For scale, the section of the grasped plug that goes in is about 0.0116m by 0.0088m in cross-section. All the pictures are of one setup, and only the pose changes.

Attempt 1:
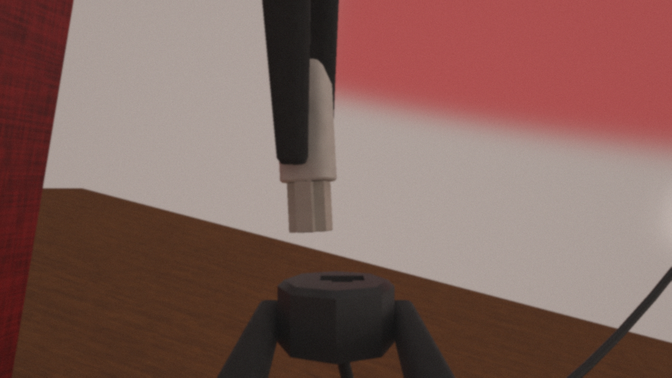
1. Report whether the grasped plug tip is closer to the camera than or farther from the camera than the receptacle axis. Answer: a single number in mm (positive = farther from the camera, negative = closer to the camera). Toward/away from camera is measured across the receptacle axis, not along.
10
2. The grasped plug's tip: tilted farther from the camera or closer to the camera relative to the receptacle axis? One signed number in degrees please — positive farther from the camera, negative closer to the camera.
-2
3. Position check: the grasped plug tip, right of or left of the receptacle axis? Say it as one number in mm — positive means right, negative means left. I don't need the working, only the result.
-9
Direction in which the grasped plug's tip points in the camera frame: [0.05, 1.00, -0.05]

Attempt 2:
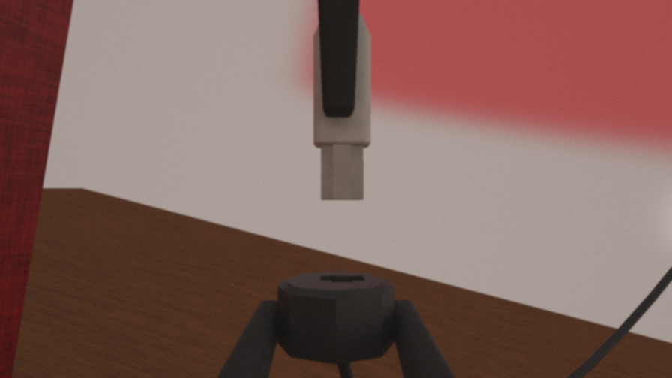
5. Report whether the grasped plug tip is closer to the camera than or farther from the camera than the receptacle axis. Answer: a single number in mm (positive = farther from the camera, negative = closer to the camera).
0
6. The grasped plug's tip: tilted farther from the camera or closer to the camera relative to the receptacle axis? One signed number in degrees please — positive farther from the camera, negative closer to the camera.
0
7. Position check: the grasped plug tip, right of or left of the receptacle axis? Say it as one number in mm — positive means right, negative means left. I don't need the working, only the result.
0
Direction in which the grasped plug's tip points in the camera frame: [0.00, 1.00, -0.02]

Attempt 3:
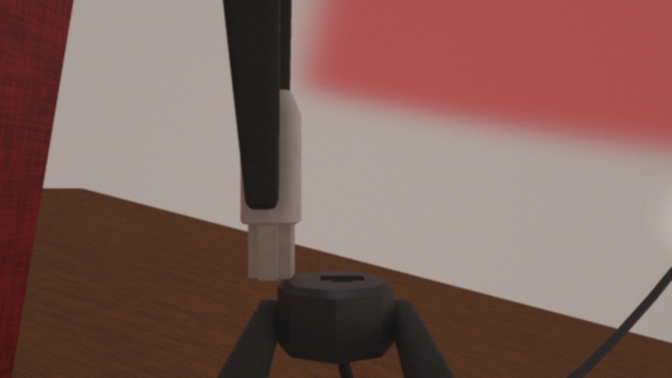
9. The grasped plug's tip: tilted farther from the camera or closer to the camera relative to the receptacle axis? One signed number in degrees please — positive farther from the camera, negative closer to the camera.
3
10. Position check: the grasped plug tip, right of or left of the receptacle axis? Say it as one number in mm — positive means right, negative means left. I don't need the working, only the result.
-19
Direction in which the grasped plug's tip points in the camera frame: [0.00, 1.00, 0.02]

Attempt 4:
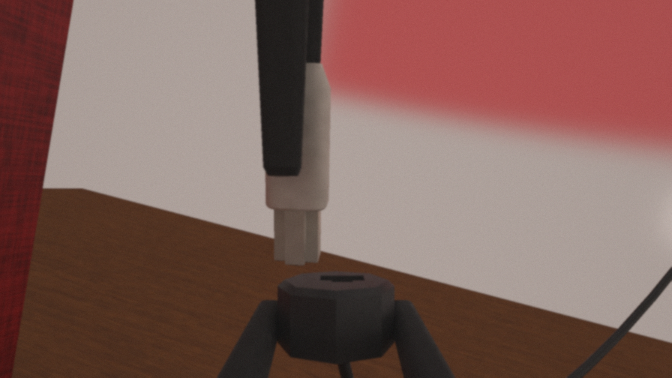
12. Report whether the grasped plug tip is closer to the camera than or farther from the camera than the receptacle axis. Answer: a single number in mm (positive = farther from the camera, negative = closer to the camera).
-2
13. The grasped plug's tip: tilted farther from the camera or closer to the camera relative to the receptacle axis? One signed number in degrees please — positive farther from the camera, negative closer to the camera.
16
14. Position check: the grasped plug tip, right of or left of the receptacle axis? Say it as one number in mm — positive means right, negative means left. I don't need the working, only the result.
-12
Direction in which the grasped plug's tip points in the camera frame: [-0.02, 0.97, 0.25]

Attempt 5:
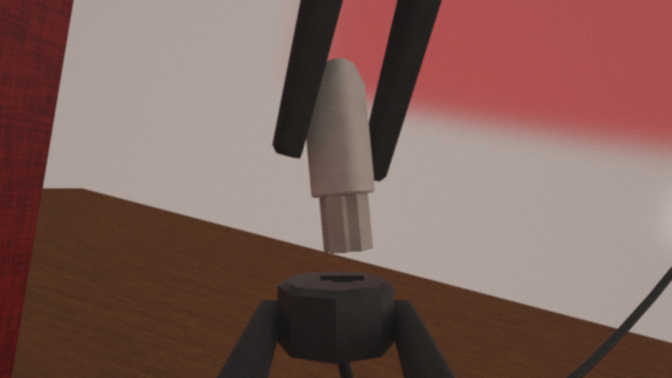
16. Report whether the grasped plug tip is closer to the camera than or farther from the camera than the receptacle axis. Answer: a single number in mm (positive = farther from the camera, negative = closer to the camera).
-3
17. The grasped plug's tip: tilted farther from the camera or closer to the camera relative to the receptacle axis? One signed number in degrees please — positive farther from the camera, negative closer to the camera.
-1
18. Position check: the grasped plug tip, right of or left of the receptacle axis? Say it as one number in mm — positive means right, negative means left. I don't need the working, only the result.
2
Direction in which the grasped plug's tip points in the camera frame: [0.09, 0.99, -0.04]

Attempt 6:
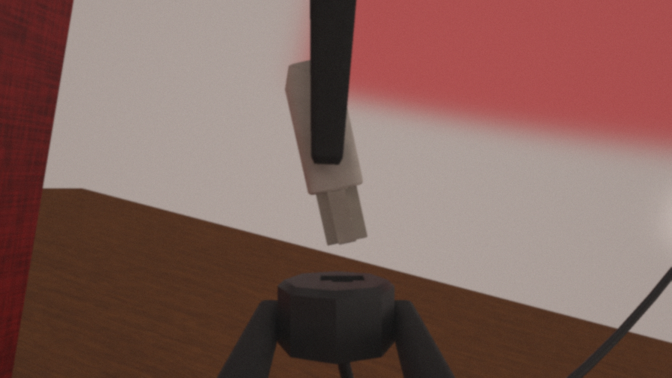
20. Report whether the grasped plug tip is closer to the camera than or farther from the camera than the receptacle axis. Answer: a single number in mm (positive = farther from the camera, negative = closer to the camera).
4
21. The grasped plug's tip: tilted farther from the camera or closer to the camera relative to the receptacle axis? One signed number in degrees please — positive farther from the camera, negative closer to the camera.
6
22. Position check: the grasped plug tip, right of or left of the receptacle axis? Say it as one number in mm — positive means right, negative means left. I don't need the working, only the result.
1
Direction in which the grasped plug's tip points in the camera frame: [0.21, 0.97, 0.08]

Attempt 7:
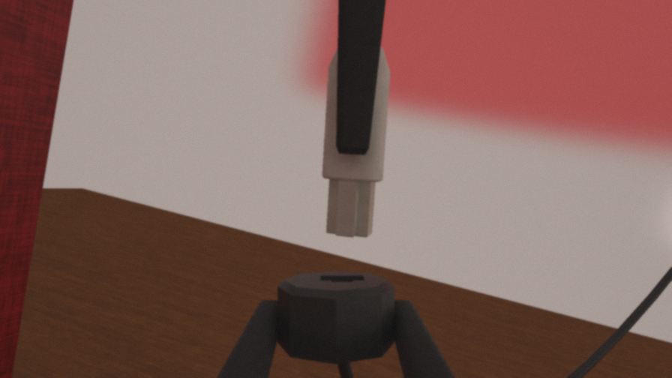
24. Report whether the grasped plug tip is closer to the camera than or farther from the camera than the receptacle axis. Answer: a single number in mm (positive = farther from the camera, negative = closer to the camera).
0
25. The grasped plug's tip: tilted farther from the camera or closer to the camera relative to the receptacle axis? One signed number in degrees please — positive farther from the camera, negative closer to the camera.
5
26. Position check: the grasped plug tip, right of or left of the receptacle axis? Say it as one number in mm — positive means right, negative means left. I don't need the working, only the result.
2
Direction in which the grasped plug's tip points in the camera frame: [-0.06, 1.00, 0.07]
